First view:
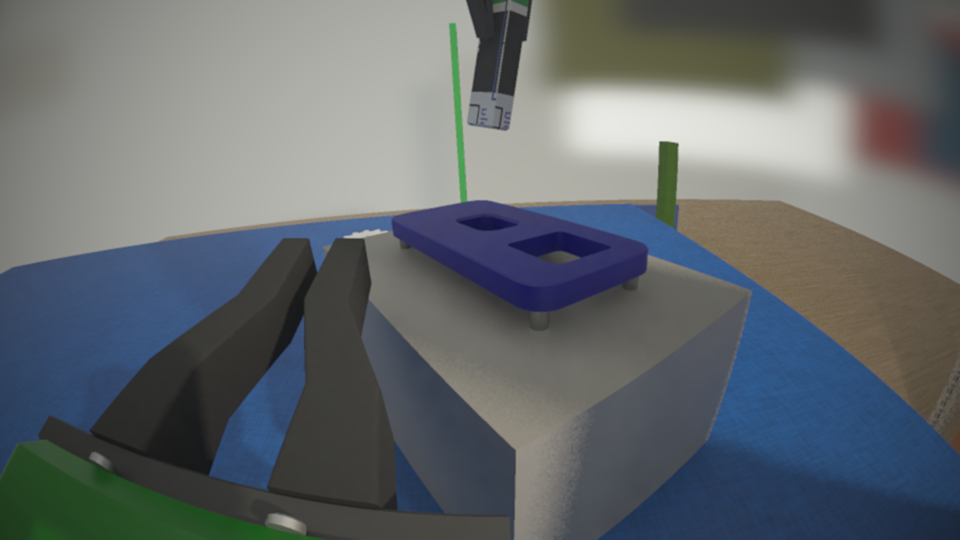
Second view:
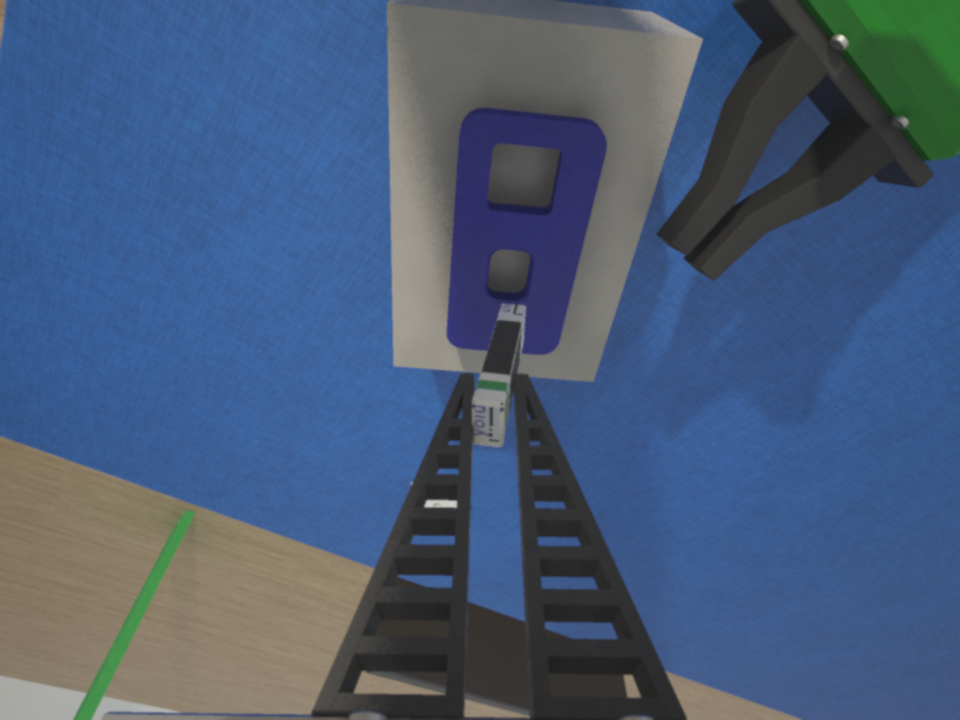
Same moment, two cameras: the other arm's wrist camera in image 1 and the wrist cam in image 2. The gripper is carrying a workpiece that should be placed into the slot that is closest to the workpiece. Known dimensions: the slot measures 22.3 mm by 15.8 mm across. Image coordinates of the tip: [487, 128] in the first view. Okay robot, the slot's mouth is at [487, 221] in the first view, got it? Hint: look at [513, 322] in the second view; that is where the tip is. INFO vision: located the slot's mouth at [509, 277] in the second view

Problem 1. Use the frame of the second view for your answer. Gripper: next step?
Tilt the workpiece's back end 9 degrees to the right and 7 degrees further from the camera, pivoting on its tip. Twist it 5 degrees clockwise, as seen from its back end. Move the workpiece 2.9 mm further from the camera. Then guide it straight in.

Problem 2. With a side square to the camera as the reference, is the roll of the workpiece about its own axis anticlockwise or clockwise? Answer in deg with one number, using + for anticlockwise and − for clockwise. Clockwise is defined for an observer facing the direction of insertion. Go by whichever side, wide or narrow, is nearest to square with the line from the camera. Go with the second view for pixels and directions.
10
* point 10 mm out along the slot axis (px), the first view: [485, 194]
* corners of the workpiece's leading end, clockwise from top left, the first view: [469, 125], [482, 127], [506, 131], [492, 128]
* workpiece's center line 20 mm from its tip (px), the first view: [495, 71]
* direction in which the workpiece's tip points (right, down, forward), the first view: [-0.14, 0.92, 0.36]
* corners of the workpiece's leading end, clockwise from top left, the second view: [504, 304], [523, 306], [521, 339], [503, 338]
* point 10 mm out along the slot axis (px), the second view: [509, 291]
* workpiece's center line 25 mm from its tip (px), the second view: [502, 364]
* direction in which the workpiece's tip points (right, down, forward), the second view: [0.17, -0.54, 0.82]
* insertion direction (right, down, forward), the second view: [0.01, -0.64, 0.77]
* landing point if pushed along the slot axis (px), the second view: [509, 270]
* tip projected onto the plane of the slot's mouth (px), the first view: [492, 222]
